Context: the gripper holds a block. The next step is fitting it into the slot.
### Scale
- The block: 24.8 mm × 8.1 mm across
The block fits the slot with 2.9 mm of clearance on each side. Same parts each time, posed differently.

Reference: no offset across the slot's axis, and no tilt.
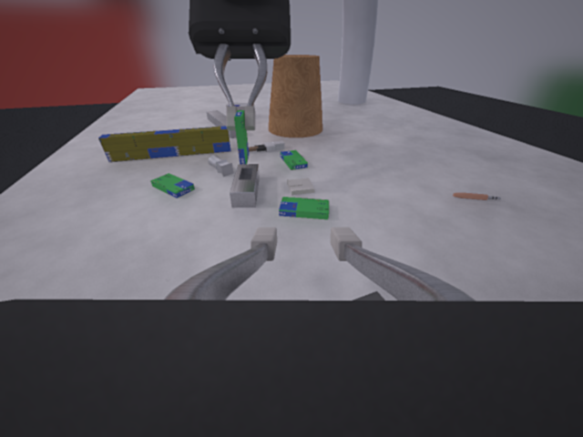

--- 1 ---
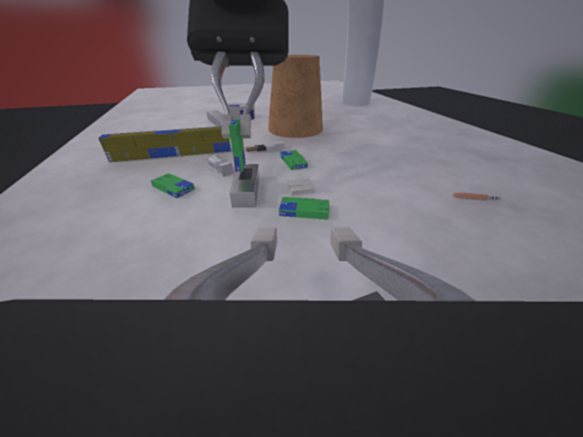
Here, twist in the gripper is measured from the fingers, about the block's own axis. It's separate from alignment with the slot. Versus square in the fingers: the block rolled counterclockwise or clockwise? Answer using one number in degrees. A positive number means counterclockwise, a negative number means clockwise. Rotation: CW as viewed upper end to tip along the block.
0
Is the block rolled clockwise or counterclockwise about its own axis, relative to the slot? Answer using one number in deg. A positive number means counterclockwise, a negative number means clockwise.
-2
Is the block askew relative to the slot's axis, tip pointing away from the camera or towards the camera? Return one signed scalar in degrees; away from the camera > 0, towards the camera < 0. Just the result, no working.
-2

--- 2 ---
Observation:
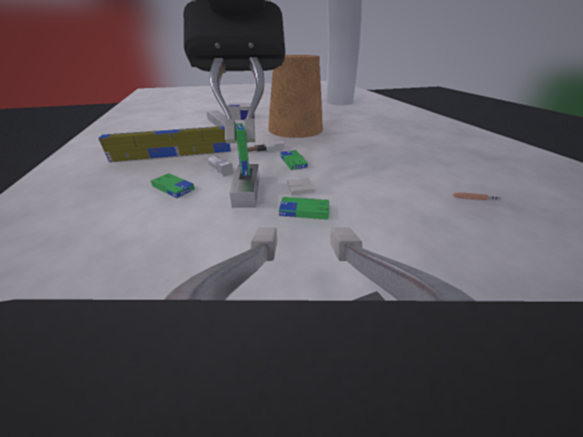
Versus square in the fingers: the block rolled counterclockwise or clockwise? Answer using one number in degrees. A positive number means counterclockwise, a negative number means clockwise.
10
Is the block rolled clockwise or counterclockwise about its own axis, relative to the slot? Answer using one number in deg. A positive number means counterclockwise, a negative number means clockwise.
14
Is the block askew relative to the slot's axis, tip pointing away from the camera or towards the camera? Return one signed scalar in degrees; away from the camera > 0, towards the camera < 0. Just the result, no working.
0

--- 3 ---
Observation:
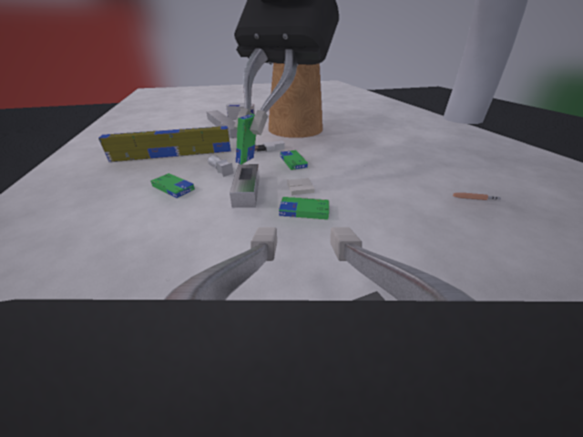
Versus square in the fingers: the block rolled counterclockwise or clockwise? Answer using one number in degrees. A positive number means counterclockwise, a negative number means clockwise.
0
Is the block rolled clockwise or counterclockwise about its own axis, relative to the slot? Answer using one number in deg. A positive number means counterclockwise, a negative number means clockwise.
-30
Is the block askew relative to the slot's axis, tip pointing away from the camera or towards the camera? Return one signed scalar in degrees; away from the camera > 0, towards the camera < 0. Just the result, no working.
4

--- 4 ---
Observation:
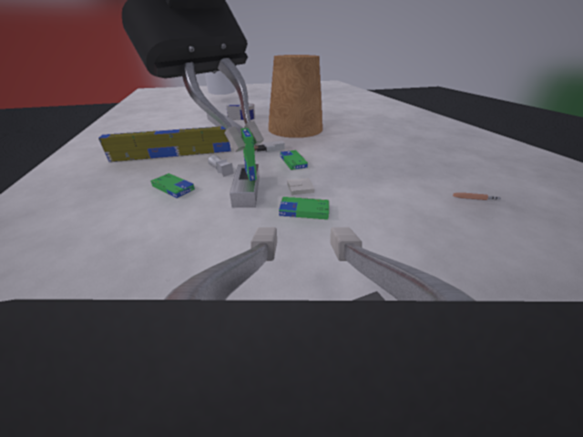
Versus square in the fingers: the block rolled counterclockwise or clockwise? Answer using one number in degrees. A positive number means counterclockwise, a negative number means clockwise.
-25
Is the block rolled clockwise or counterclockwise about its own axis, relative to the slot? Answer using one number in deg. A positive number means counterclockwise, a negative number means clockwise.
16
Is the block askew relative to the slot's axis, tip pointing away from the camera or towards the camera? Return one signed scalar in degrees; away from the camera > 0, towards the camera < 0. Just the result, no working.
4

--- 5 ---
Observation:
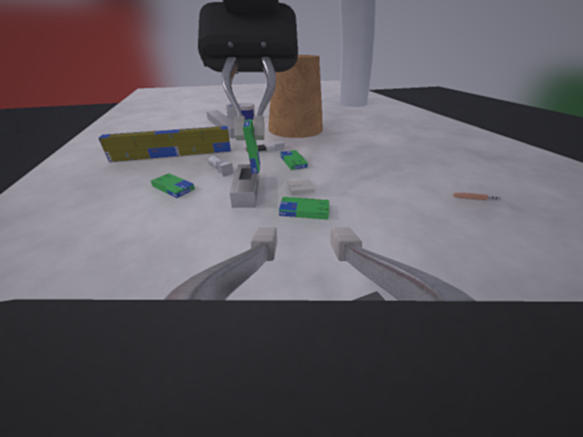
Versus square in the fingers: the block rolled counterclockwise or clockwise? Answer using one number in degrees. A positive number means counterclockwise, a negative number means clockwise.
0
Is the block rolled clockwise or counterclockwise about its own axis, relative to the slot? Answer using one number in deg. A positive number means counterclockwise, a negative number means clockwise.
1

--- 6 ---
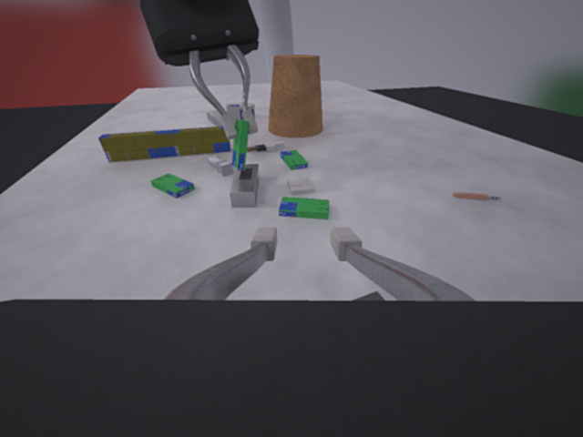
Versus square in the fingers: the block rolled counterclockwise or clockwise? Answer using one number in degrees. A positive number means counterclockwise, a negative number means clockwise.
3
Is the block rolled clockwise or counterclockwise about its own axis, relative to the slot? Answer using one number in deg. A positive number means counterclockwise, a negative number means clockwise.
22
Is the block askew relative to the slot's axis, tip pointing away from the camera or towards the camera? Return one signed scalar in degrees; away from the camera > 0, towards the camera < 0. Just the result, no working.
-13

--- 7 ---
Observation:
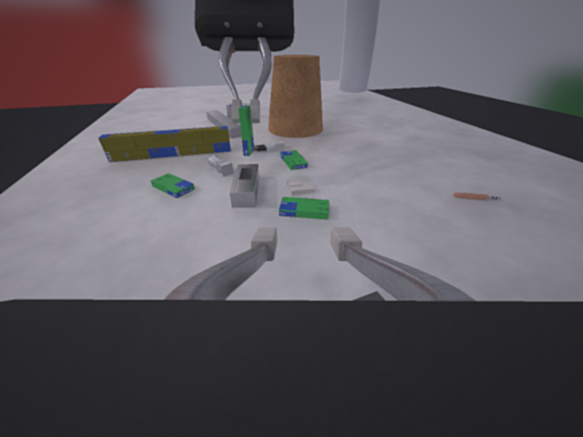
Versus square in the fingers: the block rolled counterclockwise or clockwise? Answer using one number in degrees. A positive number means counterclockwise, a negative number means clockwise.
-5
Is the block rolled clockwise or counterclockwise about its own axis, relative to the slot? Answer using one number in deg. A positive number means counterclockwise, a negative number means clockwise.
-5
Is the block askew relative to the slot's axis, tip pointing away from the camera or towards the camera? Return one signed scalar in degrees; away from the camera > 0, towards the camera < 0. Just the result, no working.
-7
